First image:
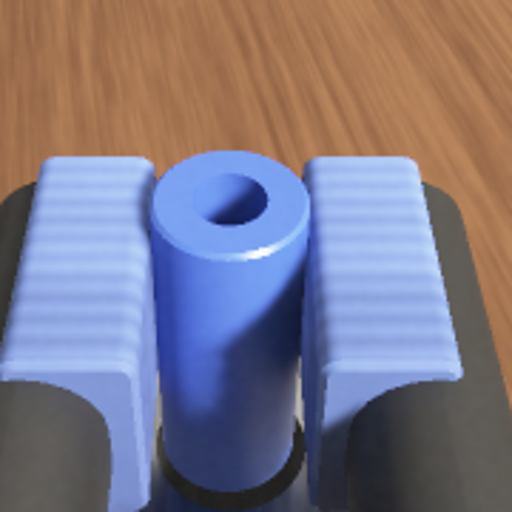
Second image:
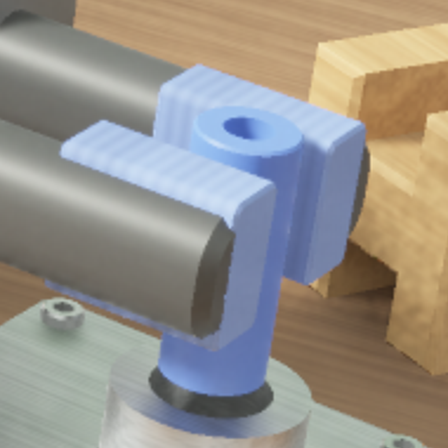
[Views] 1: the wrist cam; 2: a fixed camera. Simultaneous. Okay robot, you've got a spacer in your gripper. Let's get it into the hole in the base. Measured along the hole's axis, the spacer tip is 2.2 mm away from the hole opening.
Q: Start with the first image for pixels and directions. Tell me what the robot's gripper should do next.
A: It's lined up and straight, so guide it straight in.
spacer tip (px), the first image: (228, 433)
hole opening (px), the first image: (230, 443)
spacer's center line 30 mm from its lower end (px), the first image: (229, 213)
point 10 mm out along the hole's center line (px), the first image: (230, 380)
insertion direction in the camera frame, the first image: [0.00, 0.78, 0.63]
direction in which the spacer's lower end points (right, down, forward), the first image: [0.00, 0.77, 0.63]
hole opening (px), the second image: (211, 387)
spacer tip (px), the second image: (212, 369)
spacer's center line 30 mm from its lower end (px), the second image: (247, 141)
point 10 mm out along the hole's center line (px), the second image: (223, 313)
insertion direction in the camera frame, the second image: [-0.16, 0.85, 0.50]
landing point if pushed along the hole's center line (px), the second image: (209, 385)
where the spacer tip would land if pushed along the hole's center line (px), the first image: (228, 446)
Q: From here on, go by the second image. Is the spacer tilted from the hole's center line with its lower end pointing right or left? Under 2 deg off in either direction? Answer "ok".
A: ok
